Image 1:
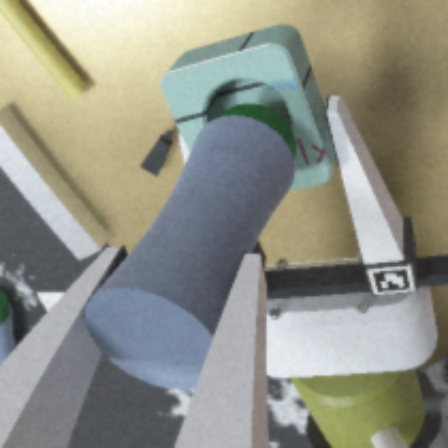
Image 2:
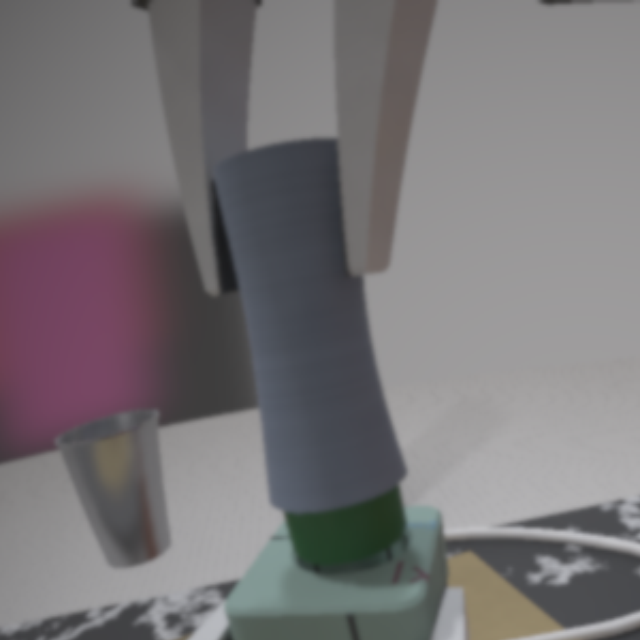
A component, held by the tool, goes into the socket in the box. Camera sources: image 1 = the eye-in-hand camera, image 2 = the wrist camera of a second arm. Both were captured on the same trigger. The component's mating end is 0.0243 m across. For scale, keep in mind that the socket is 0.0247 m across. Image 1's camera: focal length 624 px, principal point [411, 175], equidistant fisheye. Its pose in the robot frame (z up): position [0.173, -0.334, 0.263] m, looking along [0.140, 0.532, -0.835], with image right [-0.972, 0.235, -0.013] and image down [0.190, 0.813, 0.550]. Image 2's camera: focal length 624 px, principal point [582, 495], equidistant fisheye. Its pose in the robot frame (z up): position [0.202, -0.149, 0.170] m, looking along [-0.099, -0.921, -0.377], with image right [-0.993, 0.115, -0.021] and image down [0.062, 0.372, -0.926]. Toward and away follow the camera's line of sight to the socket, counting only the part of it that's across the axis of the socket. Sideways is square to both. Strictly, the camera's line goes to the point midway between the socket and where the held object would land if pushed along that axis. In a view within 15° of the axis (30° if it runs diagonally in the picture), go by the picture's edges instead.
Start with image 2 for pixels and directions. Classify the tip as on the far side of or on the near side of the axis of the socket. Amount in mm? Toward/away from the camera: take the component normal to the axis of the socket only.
Near side, 5.1 mm

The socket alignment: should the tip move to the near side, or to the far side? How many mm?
Far side, 5.1 mm

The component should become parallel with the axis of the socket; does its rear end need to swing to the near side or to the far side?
Near side

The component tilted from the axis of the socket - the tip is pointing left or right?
Right

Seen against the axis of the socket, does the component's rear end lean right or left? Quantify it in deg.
Left, 3 degrees

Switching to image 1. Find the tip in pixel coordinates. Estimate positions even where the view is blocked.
[255, 140]

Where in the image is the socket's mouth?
[247, 120]

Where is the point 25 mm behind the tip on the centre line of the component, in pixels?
[227, 192]

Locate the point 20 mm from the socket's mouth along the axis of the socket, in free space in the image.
[228, 158]

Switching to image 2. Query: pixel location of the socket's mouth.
[351, 544]

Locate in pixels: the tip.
[350, 538]

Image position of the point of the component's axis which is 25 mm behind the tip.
[324, 418]

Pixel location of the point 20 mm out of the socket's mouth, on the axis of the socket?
[336, 454]

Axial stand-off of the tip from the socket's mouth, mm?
3.6 mm

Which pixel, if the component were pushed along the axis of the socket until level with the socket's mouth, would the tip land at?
[353, 554]

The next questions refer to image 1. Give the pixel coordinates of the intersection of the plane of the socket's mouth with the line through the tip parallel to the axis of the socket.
[258, 134]

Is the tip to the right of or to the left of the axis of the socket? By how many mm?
Right, 4.4 mm
